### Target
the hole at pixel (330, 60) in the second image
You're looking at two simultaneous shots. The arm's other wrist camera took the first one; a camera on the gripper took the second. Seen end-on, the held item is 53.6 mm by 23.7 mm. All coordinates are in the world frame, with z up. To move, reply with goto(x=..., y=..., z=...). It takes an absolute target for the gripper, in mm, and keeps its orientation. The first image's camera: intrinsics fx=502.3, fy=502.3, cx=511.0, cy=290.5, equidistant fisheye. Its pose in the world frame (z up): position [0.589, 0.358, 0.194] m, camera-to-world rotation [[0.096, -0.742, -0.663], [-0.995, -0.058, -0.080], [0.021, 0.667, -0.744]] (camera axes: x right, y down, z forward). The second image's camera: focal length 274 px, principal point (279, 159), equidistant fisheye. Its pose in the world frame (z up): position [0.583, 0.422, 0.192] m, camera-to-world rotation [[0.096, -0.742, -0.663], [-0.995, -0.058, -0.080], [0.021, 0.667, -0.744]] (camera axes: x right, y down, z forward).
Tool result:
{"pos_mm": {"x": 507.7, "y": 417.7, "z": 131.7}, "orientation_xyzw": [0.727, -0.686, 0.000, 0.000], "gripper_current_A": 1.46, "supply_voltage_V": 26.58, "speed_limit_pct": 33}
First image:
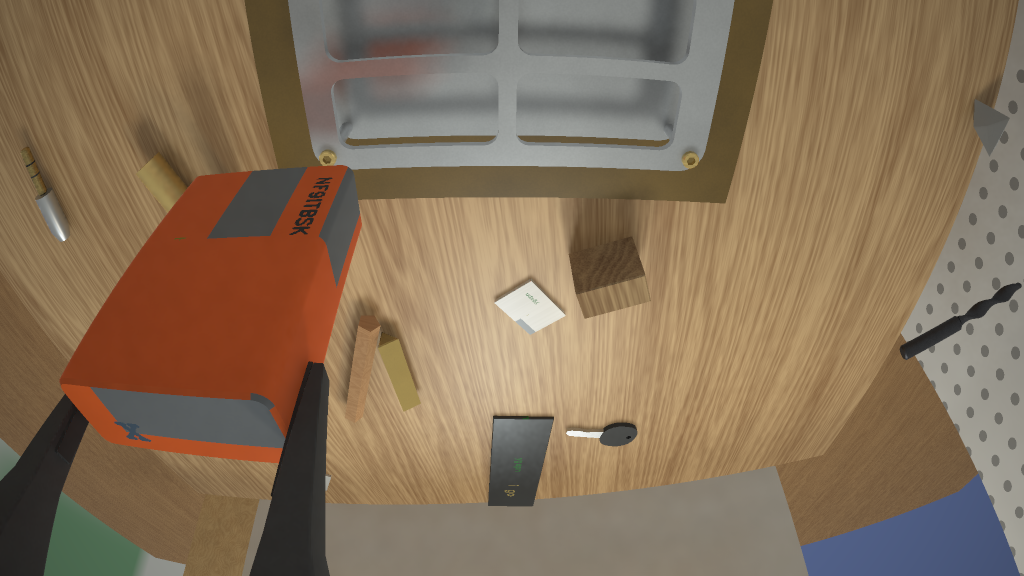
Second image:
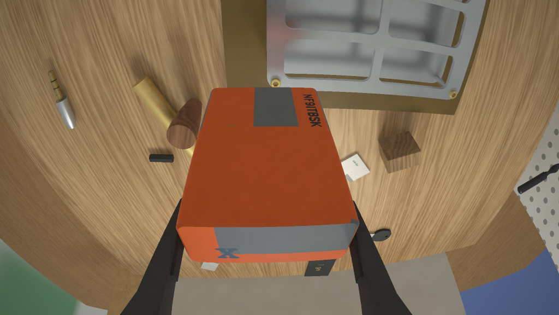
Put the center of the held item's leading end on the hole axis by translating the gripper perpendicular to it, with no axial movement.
goto(x=523.4, y=379.0, z=131.7)
